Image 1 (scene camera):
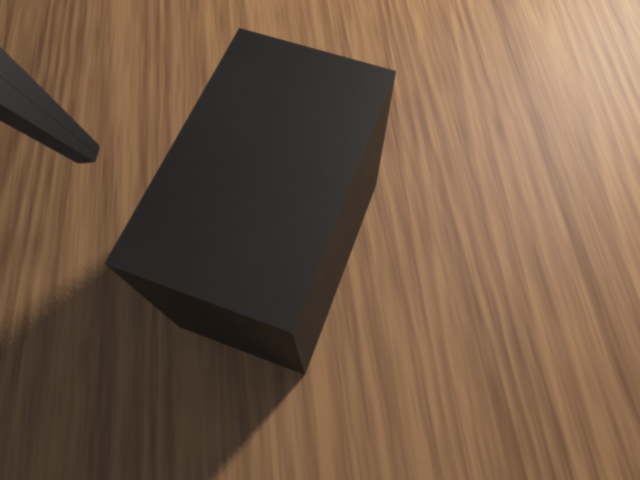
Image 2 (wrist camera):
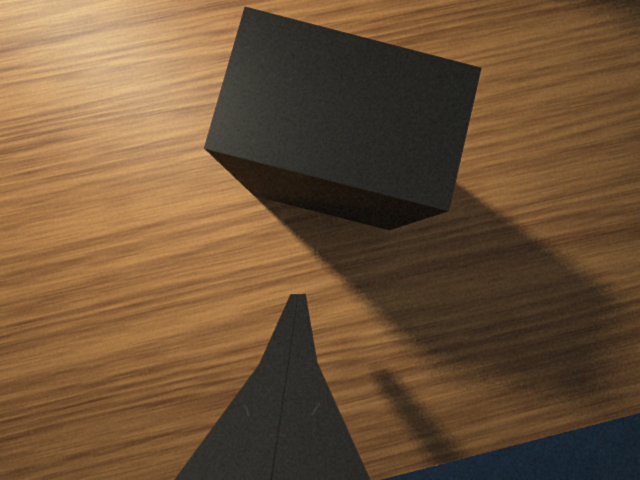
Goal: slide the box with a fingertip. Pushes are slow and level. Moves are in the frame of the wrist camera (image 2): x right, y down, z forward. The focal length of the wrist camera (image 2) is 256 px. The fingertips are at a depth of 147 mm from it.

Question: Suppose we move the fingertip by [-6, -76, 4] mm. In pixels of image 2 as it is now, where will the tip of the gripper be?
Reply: [288, 169]

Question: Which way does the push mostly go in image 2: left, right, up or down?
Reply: up

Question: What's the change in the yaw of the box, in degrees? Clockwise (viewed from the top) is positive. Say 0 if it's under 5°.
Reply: 15

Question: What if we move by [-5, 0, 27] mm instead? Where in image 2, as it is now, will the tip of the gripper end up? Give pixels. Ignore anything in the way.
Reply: [295, 290]

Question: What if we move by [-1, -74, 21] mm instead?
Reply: [300, 180]

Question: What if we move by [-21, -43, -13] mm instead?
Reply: [255, 224]
